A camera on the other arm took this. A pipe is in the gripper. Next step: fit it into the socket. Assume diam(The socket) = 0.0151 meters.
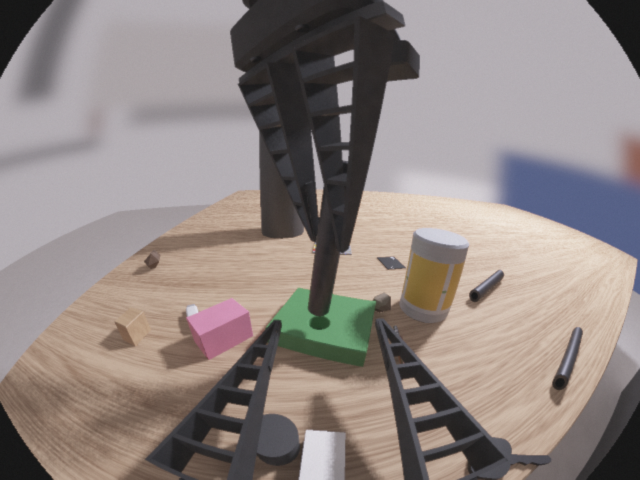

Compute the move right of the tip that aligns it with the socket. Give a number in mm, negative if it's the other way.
1
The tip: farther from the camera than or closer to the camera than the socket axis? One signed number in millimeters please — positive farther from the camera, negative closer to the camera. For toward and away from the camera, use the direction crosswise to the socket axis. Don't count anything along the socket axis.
-4
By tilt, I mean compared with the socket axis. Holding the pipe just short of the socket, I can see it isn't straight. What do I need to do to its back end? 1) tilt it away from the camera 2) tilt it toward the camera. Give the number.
1
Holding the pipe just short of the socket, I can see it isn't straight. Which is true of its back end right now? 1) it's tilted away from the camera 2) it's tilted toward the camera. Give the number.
2
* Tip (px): (318, 308)
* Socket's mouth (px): (319, 322)
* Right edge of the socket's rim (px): (329, 322)
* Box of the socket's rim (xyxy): [308, 315, 329, 329]
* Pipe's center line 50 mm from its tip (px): (329, 238)
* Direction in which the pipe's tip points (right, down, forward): [-0.13, 0.91, 0.41]
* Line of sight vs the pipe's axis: 49°
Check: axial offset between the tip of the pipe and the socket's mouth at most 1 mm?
No
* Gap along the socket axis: 15 mm
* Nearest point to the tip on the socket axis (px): (319, 305)
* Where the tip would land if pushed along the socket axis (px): (317, 326)
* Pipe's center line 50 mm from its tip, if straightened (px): (321, 235)
